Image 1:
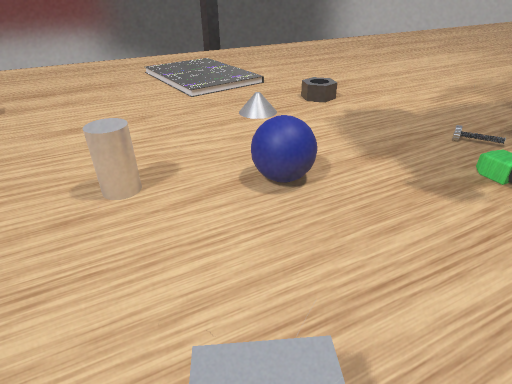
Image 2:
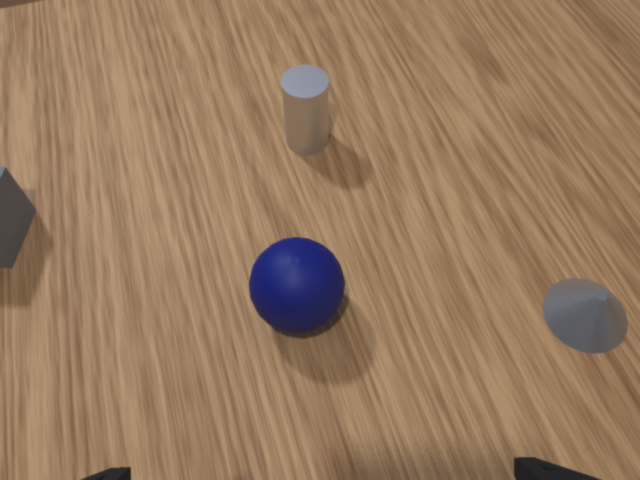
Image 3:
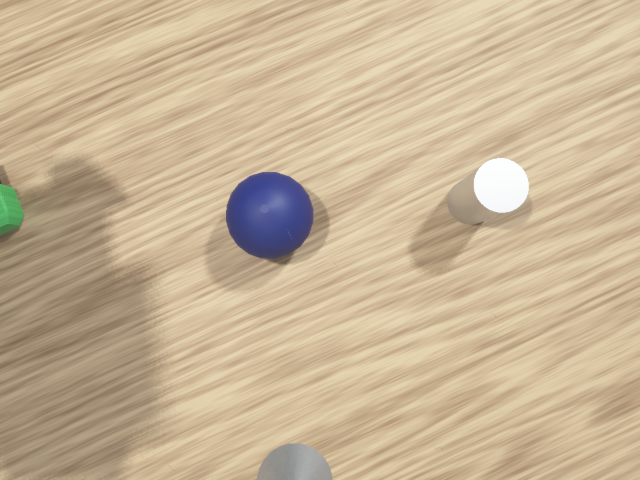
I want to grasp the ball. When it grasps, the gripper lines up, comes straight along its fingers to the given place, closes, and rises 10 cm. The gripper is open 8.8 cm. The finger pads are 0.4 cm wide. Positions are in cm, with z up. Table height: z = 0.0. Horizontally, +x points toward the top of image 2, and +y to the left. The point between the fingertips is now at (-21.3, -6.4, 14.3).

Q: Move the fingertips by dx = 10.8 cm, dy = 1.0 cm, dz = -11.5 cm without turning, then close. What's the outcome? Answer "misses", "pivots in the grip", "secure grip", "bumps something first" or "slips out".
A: secure grip

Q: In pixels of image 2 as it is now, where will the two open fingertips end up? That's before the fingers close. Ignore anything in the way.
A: (214, 288) and (391, 284)

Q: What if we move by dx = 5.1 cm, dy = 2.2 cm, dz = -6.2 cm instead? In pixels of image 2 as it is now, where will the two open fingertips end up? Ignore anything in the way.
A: (142, 362) and (381, 356)
